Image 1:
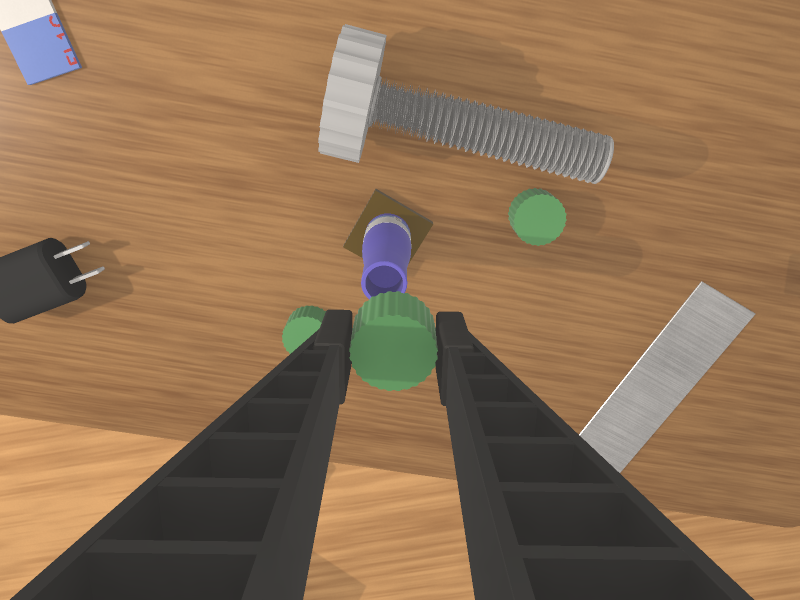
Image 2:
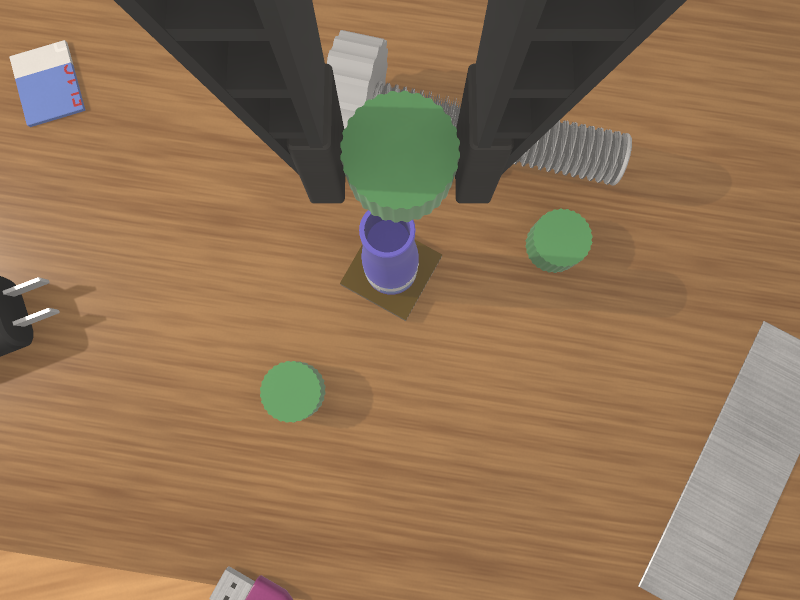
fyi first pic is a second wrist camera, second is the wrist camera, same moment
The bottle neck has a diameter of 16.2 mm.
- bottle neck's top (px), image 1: x=384, y=283
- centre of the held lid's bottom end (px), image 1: x=394, y=328
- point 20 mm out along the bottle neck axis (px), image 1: x=382, y=304
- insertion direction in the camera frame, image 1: [0.00, -0.36, 0.93]
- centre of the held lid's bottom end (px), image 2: x=400, y=169
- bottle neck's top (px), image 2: x=387, y=229
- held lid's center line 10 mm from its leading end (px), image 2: x=400, y=156
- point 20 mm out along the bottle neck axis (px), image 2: x=385, y=210
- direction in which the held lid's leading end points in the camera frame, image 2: [0.01, 0.04, 1.00]
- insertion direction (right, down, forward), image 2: [0.00, 0.11, 0.99]
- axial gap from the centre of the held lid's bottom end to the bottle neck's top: 44 mm
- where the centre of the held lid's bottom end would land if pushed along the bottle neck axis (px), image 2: x=400, y=221
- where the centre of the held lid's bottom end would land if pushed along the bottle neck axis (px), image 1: x=395, y=277
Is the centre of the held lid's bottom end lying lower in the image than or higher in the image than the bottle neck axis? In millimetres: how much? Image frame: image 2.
higher, 2 mm
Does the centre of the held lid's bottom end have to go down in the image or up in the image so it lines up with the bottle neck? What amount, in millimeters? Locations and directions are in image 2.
down, 2 mm
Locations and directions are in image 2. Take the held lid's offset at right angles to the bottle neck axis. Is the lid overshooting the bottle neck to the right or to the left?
right
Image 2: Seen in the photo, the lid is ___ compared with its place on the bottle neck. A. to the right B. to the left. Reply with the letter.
A
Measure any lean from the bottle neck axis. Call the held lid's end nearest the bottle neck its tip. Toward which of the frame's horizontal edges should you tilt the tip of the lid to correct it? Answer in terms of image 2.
Toward the bottom edge
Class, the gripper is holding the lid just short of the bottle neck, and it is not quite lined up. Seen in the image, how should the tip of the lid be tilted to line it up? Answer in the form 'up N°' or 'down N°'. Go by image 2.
down 5°
